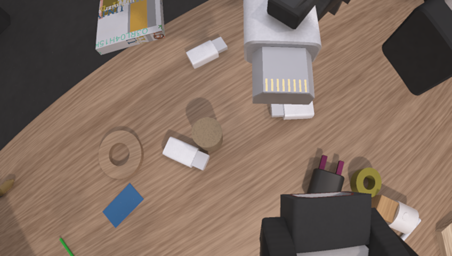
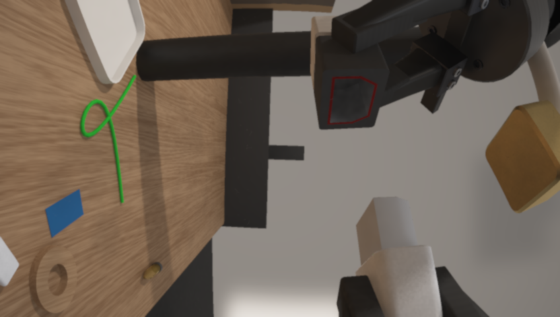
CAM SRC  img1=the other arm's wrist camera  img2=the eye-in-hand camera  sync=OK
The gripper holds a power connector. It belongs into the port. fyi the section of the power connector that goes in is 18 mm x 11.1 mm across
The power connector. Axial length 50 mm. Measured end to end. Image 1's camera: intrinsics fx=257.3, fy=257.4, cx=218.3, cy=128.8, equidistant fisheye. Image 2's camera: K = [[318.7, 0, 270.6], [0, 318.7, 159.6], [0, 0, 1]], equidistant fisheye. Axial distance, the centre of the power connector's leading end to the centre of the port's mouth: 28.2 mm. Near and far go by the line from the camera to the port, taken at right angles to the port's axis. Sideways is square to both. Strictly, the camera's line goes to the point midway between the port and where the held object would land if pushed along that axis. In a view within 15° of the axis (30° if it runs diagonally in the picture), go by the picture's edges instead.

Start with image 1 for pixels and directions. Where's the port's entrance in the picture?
(324, 194)

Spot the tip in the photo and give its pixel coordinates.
(283, 99)

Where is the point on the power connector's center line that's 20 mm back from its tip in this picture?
(280, 38)

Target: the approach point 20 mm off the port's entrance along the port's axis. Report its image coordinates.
(323, 131)

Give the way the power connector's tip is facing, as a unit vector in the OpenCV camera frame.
[-0.03, 0.98, -0.18]

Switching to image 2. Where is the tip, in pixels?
(382, 211)

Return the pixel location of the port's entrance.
(351, 101)

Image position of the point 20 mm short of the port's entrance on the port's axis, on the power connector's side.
(365, 160)

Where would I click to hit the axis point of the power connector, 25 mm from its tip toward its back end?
(395, 299)

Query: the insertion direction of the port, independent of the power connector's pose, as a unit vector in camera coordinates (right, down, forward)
[-0.02, -0.84, 0.54]

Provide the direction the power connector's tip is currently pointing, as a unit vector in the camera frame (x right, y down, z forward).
[-0.01, -0.83, 0.56]

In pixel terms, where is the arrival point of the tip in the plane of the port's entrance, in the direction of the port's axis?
(365, 130)

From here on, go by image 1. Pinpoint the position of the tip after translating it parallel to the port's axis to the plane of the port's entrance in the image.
(285, 198)

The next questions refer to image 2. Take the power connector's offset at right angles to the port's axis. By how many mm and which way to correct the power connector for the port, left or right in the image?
1.8 mm left

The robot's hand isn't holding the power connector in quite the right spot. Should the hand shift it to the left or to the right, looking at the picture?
It should shift it to the left.

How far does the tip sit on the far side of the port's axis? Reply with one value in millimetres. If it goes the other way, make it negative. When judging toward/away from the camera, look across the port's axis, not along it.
15.4

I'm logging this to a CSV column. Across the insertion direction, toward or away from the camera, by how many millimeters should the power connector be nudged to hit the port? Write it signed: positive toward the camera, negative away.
15.4

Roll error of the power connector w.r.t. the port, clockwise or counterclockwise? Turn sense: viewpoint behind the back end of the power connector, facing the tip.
clockwise

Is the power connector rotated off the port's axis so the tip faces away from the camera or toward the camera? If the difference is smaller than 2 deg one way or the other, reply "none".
none

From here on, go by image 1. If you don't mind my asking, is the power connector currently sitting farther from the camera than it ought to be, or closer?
closer

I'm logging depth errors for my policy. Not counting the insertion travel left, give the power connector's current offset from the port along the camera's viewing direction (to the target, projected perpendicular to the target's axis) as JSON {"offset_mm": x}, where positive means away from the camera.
{"offset_mm": -10.4}
